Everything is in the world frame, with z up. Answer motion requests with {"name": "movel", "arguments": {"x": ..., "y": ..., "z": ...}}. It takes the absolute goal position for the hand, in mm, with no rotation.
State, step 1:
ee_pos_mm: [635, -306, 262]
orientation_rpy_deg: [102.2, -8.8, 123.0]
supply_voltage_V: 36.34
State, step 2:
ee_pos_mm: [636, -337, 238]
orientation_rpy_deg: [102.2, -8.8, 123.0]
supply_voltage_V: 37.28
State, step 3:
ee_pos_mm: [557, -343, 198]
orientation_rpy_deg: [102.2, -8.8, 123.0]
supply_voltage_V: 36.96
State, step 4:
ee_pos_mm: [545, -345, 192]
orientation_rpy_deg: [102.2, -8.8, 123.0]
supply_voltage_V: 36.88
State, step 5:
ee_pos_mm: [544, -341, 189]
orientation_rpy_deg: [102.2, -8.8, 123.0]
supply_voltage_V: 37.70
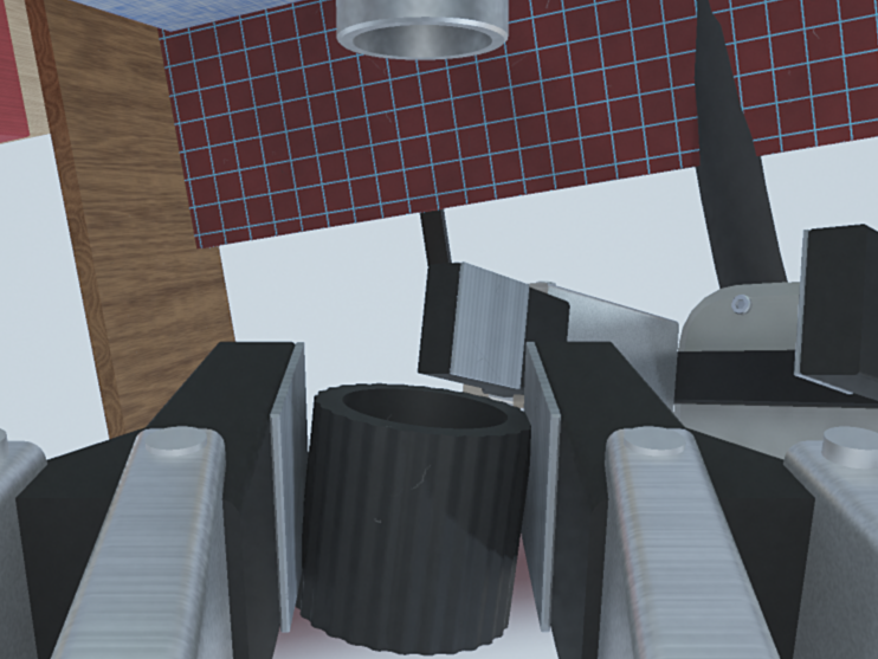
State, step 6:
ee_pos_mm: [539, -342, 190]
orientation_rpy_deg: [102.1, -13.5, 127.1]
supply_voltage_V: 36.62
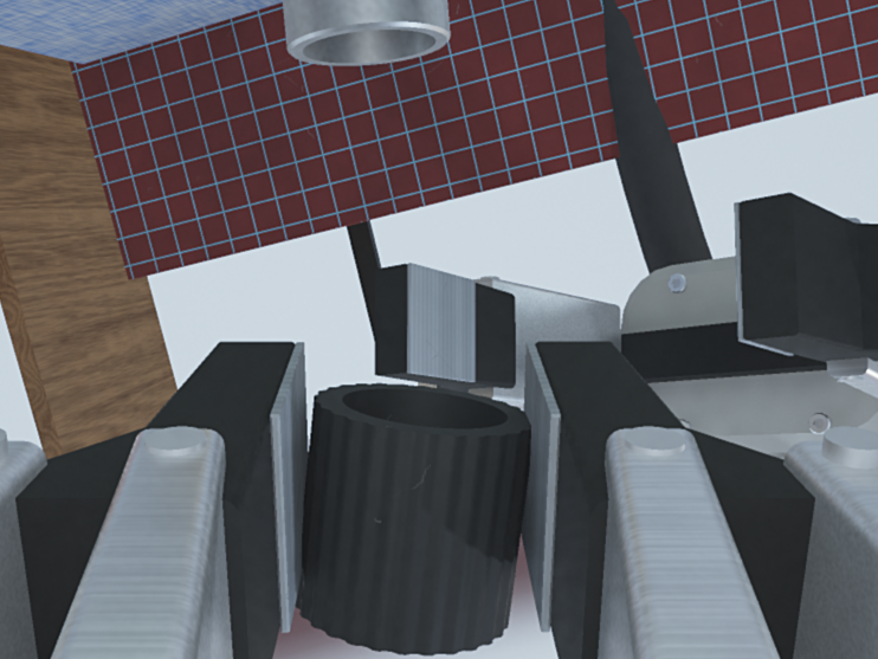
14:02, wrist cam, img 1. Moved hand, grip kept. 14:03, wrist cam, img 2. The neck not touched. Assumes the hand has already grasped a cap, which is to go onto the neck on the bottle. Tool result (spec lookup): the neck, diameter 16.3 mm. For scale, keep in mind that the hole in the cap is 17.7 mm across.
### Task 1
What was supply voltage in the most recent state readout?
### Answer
36.62 V
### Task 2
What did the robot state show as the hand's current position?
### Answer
[539, -342, 190]
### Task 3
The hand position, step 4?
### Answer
[545, -345, 192]
